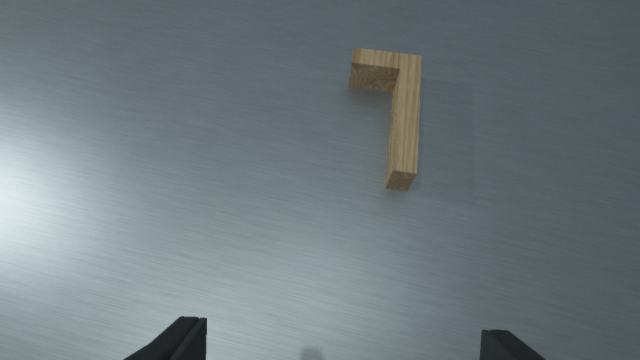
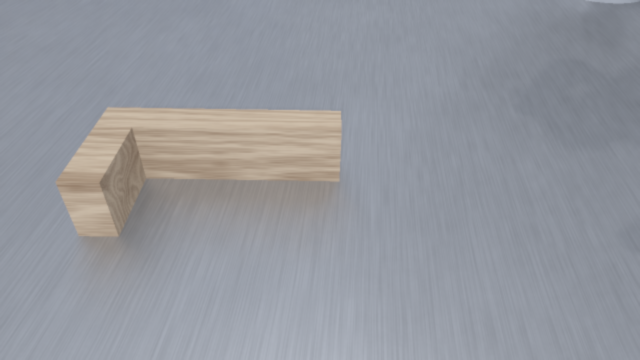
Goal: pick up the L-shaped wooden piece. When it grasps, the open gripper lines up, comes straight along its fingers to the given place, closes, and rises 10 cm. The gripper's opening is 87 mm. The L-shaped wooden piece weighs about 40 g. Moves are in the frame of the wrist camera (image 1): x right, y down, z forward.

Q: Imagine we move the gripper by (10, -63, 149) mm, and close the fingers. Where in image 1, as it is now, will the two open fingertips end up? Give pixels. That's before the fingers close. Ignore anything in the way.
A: (282, 164) and (405, 170)

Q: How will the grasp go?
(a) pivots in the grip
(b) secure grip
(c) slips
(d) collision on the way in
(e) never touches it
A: d
